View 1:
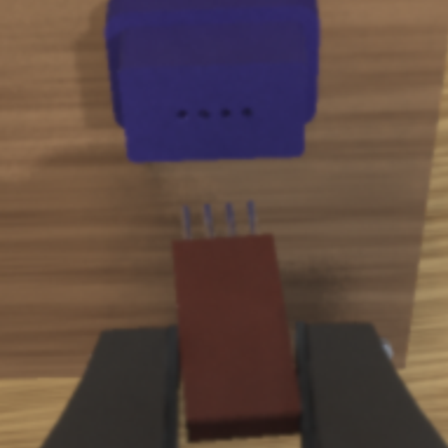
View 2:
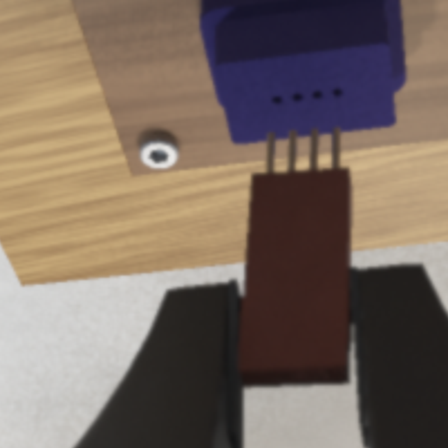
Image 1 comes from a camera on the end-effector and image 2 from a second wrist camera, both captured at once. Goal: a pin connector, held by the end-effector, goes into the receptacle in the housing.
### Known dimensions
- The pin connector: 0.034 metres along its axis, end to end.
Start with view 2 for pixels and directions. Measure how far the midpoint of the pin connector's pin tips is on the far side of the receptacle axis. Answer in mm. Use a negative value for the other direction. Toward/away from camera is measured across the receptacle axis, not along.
-4.6

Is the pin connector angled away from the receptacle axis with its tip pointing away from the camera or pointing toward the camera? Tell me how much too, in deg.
toward, 3°

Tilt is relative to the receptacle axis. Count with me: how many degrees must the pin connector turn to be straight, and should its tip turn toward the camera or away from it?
3 degrees, away from the camera.

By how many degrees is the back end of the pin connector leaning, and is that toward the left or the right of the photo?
3°, toward the left.

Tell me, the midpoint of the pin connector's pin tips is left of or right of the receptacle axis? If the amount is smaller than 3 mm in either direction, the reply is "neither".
neither
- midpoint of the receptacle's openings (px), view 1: [214, 114]
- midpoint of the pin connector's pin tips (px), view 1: [217, 206]
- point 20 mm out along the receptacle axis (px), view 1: [215, 231]
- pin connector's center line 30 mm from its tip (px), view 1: [240, 401]
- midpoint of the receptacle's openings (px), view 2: [307, 96]
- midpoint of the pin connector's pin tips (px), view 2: [304, 132]
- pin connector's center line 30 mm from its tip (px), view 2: [295, 348]
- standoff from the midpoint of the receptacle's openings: 11.0 mm
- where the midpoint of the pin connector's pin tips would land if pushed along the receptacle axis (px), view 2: [301, 69]
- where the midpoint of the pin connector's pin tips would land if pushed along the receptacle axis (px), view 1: [216, 144]

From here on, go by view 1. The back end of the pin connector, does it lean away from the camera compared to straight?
No

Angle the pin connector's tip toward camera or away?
toward
